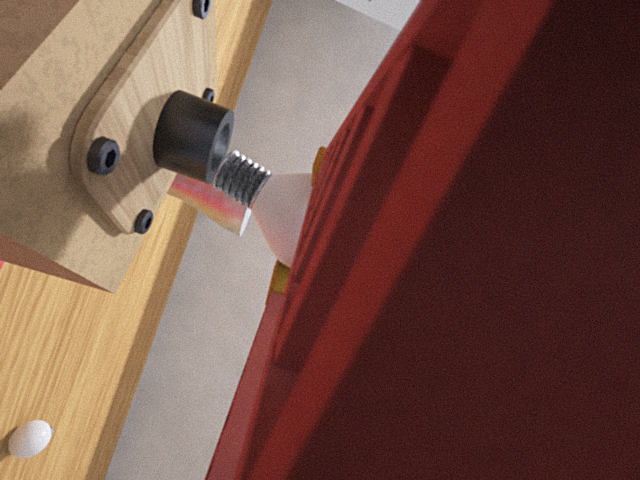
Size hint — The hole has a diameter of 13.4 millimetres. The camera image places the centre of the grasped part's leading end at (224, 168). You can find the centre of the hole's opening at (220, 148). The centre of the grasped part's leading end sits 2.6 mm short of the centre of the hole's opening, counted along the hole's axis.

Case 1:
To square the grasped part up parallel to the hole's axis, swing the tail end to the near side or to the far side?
Far side
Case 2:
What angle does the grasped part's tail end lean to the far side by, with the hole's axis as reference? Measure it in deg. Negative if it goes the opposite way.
-6
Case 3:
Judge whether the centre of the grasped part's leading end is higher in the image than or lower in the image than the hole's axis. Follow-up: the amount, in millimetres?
Lower, 4.8 mm
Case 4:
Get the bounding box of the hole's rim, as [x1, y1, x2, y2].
[211, 123, 229, 172]
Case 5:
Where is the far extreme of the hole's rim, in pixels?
(225, 150)
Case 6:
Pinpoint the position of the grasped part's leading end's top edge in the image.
(235, 149)
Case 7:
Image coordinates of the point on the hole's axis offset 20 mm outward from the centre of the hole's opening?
(292, 174)
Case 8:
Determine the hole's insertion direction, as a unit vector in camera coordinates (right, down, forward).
[-0.93, -0.33, -0.15]
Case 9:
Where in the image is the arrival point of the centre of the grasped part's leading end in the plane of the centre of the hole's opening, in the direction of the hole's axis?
(214, 165)
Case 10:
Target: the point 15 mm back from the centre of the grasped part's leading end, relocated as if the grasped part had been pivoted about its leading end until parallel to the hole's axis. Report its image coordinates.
(277, 188)
